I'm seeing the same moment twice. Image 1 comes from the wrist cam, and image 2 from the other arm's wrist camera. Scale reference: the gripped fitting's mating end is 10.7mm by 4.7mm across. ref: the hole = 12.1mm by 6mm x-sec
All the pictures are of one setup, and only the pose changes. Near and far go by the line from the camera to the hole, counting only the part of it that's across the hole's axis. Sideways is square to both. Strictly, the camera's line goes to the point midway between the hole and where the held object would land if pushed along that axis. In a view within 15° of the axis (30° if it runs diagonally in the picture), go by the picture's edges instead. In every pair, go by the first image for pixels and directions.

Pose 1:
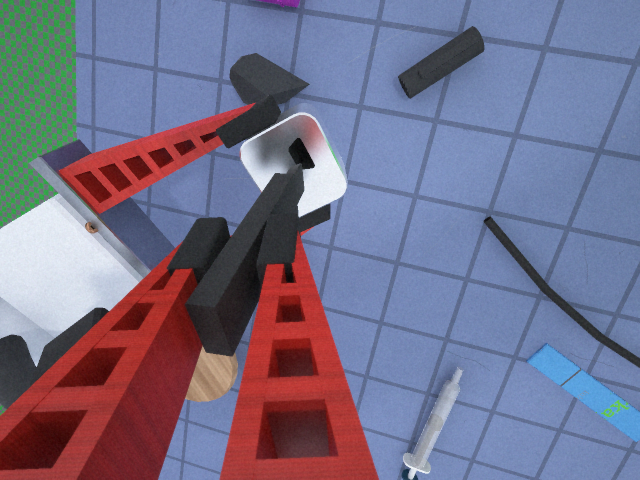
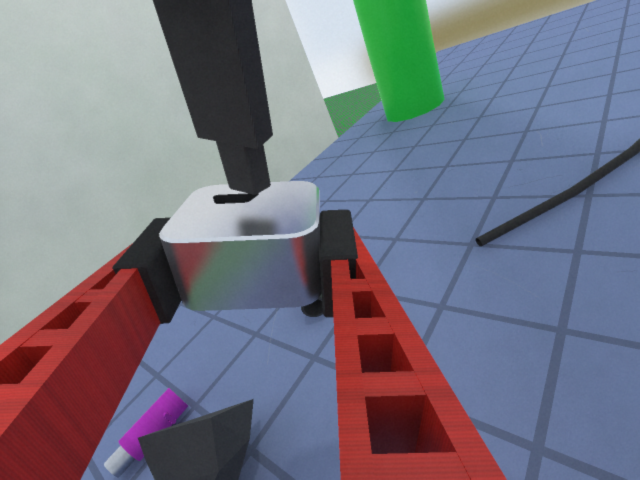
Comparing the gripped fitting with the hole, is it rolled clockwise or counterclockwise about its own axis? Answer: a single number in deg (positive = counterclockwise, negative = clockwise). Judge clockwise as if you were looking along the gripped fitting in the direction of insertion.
-24.2
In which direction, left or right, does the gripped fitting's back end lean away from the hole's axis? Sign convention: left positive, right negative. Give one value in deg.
10.6
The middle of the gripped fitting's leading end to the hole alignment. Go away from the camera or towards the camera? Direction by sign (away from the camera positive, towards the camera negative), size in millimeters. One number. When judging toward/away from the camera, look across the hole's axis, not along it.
-6.2
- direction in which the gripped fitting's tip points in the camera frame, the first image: [0.20, -0.60, 0.78]

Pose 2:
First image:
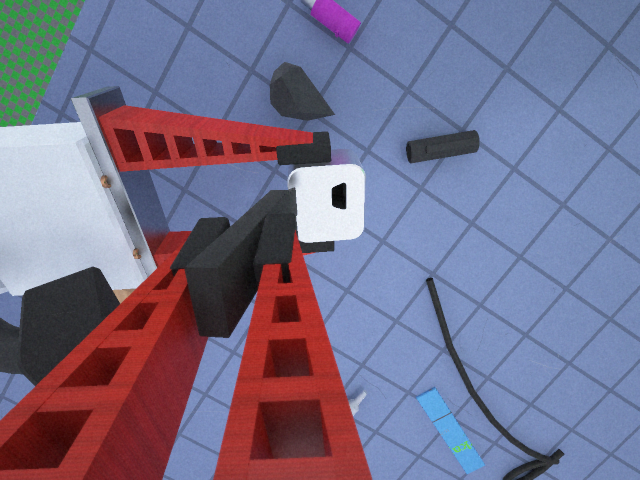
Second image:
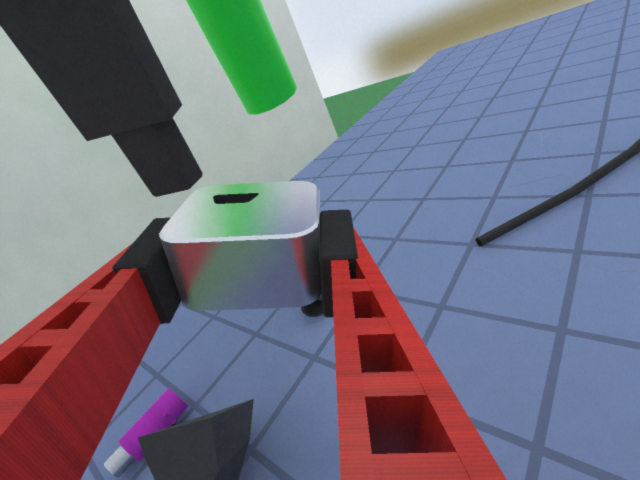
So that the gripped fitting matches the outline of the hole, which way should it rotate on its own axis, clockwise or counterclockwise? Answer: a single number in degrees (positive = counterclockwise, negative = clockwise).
0.0
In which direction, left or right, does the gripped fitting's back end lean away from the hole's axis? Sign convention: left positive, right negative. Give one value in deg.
10.7
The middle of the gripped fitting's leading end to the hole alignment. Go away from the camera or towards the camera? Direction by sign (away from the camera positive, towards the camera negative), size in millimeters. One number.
5.5
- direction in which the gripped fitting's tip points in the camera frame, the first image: [0.15, -0.39, 0.91]

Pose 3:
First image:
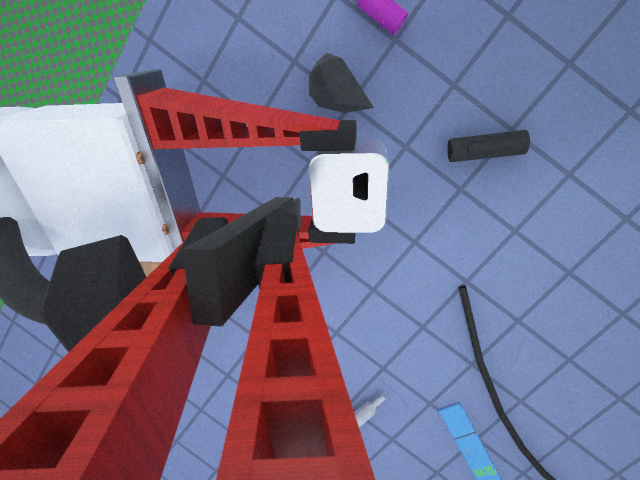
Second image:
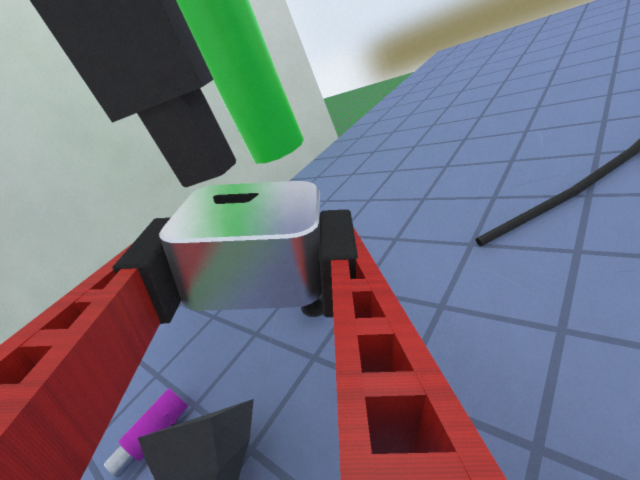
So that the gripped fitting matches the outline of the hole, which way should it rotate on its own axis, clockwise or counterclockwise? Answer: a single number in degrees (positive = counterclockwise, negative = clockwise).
0.0
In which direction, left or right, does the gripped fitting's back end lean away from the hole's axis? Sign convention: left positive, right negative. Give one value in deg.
6.7
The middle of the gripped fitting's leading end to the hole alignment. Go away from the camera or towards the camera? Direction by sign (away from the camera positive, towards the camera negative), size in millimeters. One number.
-8.6
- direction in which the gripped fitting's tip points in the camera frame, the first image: [0.18, -0.29, 0.94]

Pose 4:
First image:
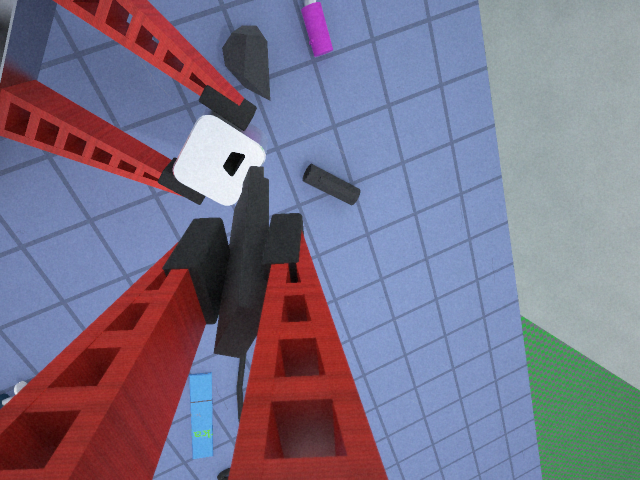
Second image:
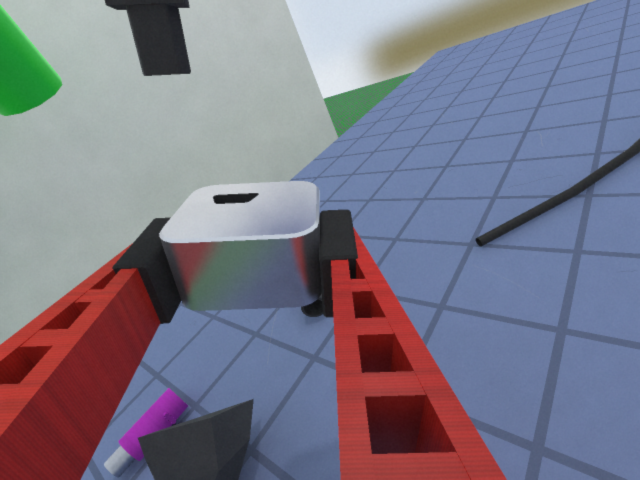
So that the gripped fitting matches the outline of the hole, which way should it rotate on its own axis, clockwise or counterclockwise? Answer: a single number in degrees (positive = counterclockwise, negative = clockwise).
-9.1
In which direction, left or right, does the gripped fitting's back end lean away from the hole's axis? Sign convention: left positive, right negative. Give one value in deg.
-3.5
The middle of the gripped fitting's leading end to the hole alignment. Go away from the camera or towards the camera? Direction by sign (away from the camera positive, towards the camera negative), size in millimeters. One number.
9.9
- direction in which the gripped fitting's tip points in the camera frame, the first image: [-0.12, -0.60, 0.79]
